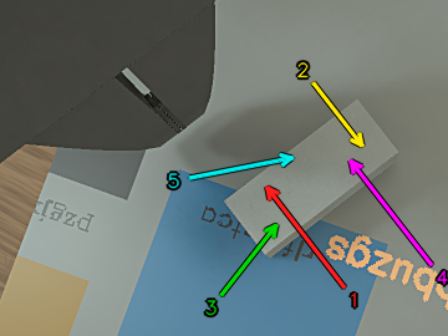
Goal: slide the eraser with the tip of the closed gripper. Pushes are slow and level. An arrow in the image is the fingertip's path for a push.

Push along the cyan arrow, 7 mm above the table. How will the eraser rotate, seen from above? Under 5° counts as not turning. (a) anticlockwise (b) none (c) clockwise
b
